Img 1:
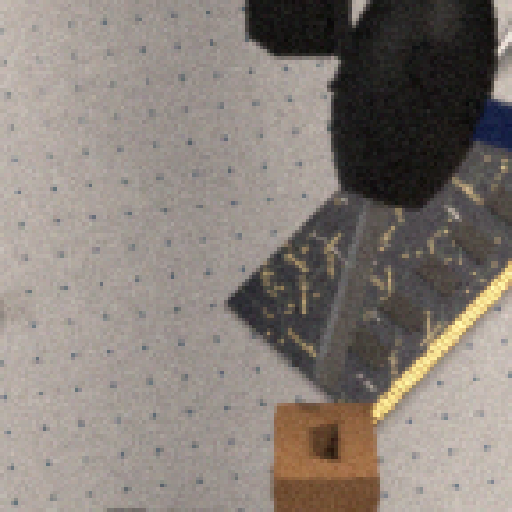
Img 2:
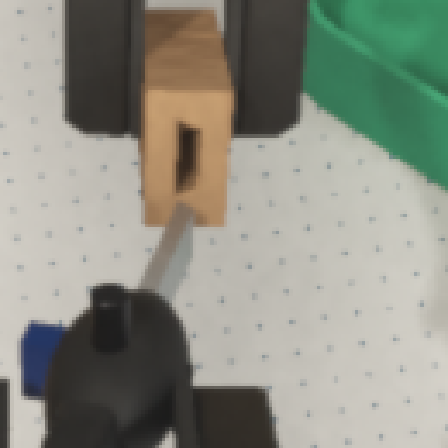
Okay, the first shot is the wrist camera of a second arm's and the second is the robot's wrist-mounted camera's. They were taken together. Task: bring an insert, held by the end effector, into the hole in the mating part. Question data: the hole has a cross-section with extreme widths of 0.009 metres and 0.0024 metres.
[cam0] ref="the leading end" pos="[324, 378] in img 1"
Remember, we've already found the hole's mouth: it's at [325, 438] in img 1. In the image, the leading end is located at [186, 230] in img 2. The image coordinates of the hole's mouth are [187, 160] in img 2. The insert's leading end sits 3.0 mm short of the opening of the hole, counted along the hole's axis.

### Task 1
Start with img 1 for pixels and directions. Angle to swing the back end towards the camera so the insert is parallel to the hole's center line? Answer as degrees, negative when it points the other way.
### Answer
+10
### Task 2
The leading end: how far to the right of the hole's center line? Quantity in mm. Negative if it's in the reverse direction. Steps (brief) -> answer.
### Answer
Leading end at [324, 378], hole at [325, 438]
Gap along the axis ≈ 3.0 mm
Pushed straight in, it lands at [324, 407]
Its miss has a component of 0.2 px to the left
Scale that way ≈ 10.61 px/mm
Offset = 0.2 / 10.61 = 0.0 mm
So: 0.0
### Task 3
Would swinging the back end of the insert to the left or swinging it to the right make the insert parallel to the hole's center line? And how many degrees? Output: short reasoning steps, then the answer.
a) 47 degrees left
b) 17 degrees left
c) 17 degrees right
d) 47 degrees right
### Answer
Leading end at [324, 378]
30 mm back along its center line: [419, 66]
If it were straight, that would be at [322, 59]
The difference has a component of 98.8 px to the right
At about 11.34 px/mm, that's 98.8 / 11.34 = 8.7 mm
Its back end leans asin(8.7 / 30) = 17° that way, so its leading end points to the left
So: b
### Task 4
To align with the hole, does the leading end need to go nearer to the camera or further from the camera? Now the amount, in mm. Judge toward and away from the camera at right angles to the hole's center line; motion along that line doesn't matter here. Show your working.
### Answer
Img 1: leading end at [324, 378], hole at [325, 438]
Img 2: leading end at [186, 230], hole at [187, 160]
Let g be the gap along the axis, d the offset away from img 1's camera, and s the offset to the right in img 1
s ≈ 0.0 mm
In img 1 it looks 5.8 mm out along the axis: 0.91 g + 0.42 d = 5.8
In img 2 it looks 7.8 mm out along the axis: 0.39 g + 0.91 d - 0.16 s = 7.8
Solving: g = 3.0 mm, d = 7.3 mm
So: 7.3 mm nearer
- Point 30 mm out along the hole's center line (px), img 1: [322, 115]
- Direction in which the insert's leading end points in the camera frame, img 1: [-0.28, 0.91, 0.32]
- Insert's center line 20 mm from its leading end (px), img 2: [139, 334]
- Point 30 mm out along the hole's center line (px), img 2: [203, 280]
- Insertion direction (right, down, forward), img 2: [-0.03, -0.52, 0.85]
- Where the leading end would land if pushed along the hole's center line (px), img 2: [184, 219]
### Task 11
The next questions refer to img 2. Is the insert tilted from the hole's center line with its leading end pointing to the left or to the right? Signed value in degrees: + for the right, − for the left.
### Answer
+18
